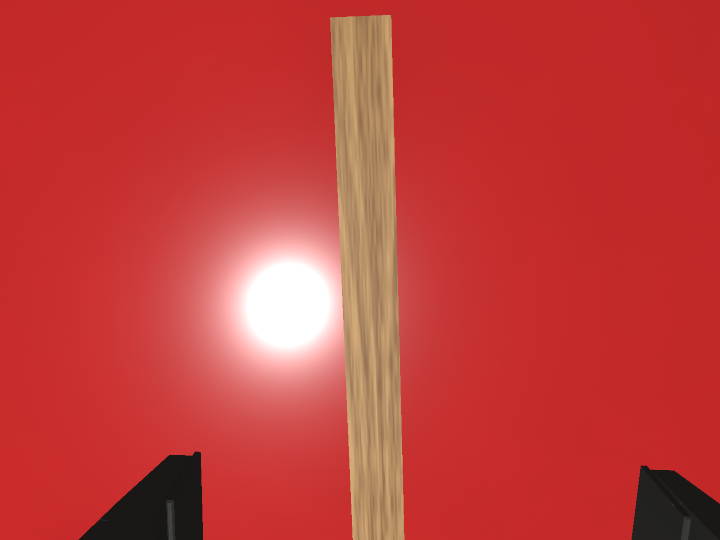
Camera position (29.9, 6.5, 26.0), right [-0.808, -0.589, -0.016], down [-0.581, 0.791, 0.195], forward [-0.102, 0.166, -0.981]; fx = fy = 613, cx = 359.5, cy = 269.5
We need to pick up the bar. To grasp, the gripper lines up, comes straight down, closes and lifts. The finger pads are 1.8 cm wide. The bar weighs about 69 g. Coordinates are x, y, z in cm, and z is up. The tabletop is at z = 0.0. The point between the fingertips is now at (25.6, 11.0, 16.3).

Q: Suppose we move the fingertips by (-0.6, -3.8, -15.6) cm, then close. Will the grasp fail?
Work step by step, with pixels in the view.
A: Open fingertips: (364, 228) and (545, 233)
Their height above the table: 0.6 cm
Way in: a finger hits the bar at (362, 211).
Answer: Yes.
